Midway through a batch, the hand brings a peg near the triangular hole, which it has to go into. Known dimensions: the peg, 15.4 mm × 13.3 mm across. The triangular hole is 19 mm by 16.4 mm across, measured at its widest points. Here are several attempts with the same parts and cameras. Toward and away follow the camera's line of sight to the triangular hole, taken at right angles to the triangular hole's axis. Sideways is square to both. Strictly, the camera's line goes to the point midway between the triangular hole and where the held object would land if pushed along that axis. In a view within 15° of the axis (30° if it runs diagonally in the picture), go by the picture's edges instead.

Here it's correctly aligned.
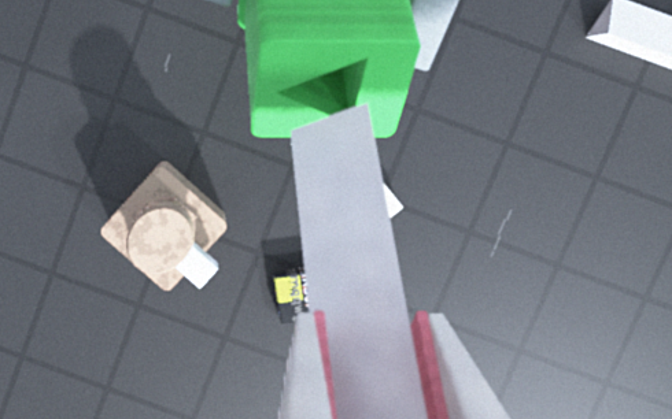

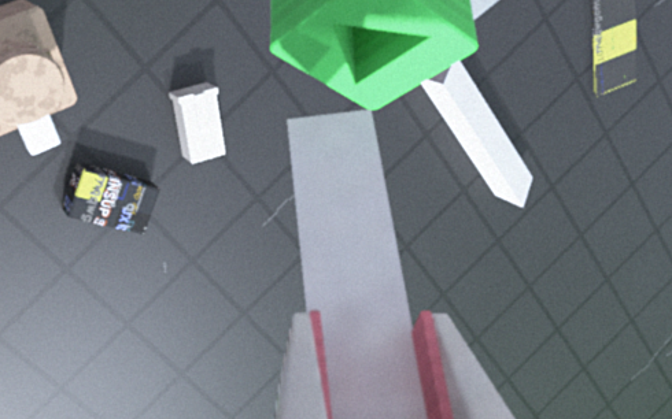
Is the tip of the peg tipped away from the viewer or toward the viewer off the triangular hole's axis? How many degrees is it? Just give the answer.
5° away

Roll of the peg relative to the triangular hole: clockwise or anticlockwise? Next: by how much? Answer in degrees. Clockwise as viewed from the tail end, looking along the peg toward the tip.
17° anticlockwise

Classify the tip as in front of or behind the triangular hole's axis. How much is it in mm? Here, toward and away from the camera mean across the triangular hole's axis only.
6.3 mm behind
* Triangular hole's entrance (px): (372, 49)
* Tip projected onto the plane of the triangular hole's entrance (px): (328, 74)

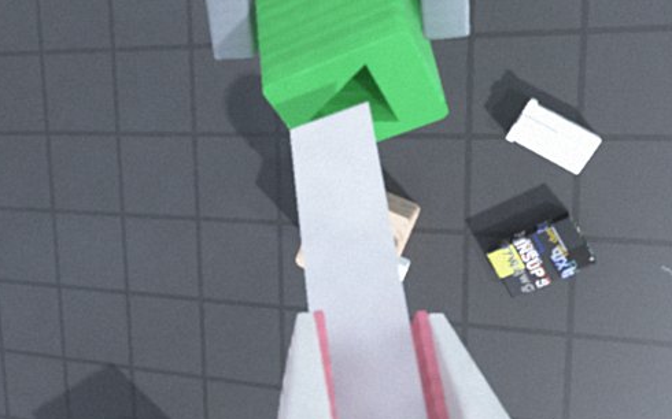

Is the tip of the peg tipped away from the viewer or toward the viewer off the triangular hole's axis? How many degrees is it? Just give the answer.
0°

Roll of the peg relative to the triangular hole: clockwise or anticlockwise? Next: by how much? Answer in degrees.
31° clockwise

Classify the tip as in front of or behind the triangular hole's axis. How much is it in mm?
4.4 mm in front
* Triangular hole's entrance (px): (357, 103)
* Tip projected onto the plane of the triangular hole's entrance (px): (331, 92)

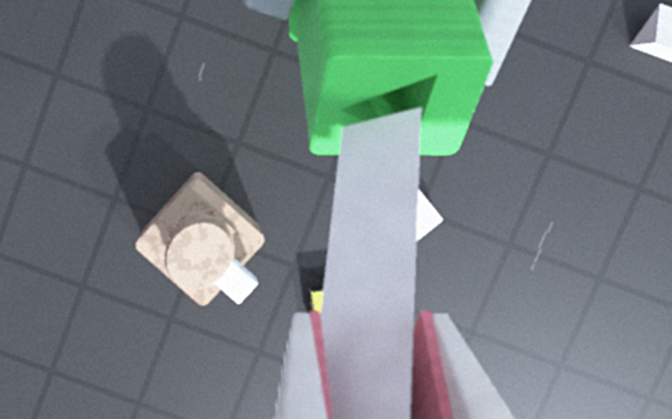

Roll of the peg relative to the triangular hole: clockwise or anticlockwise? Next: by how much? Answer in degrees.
3° anticlockwise

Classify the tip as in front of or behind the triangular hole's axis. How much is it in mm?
1.2 mm behind
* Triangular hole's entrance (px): (396, 109)
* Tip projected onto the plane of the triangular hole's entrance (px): (386, 116)

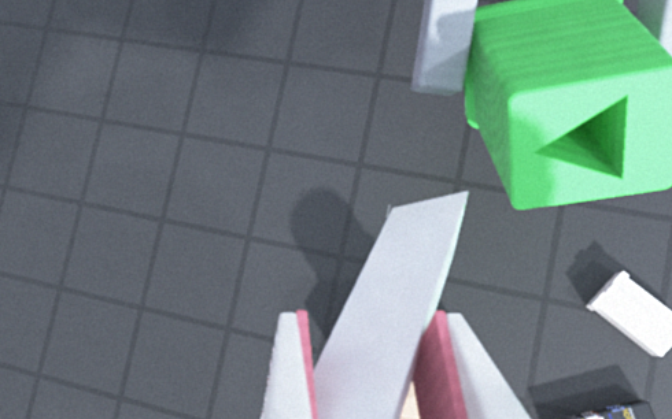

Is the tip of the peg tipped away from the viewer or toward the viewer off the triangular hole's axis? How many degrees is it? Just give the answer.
16° away

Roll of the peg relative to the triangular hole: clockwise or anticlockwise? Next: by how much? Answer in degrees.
15° clockwise

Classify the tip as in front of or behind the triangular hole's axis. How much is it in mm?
0.6 mm behind
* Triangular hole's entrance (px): (594, 143)
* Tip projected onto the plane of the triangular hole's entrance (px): (434, 209)

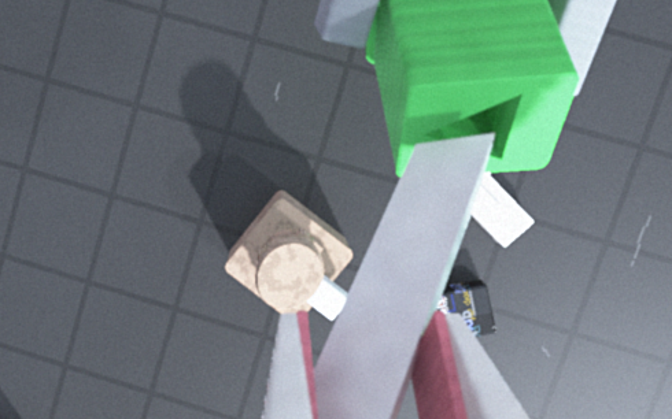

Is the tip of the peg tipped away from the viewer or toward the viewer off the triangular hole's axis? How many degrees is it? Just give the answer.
14° away

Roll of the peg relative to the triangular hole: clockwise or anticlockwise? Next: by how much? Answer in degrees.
0°
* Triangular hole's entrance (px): (482, 130)
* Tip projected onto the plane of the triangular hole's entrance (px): (456, 133)

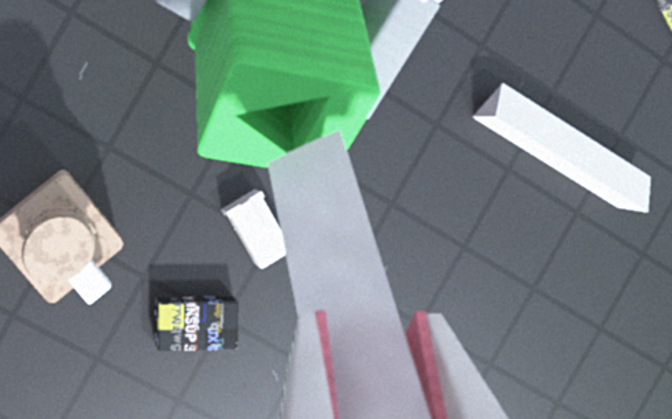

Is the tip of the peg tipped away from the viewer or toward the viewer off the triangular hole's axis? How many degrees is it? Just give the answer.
7° away

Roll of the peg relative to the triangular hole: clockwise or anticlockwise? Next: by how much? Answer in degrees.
15° anticlockwise

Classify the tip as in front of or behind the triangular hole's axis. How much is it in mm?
3.8 mm behind
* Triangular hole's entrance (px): (286, 124)
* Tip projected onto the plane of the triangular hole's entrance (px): (308, 134)

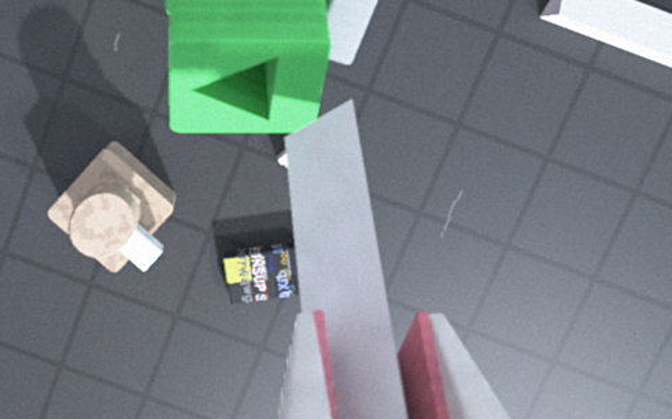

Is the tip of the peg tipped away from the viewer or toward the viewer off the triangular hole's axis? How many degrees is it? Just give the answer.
3° away

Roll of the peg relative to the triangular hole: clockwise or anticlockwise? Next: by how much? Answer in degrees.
13° anticlockwise

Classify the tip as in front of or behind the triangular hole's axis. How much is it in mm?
3.3 mm behind
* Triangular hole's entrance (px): (245, 90)
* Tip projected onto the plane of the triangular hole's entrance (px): (326, 93)
